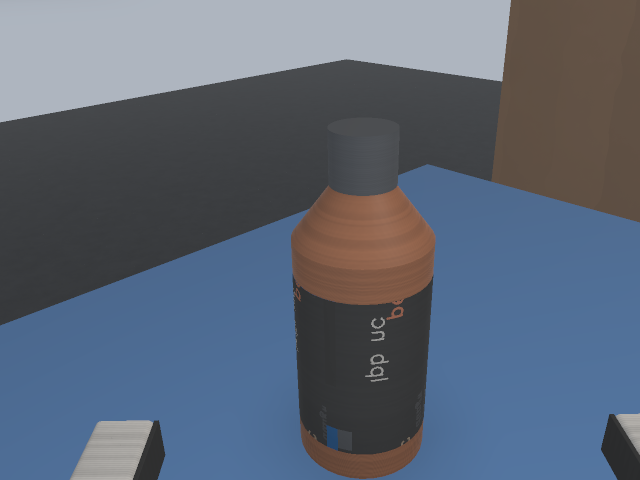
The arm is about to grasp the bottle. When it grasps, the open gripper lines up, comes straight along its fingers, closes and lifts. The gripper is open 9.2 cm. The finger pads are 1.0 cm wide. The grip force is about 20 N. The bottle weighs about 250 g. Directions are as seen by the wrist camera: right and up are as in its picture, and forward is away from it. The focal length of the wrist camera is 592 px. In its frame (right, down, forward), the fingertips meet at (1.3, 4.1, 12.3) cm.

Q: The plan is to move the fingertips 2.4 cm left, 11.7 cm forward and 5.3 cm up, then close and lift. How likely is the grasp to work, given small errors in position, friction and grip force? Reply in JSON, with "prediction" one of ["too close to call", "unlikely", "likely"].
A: {"prediction": "unlikely"}
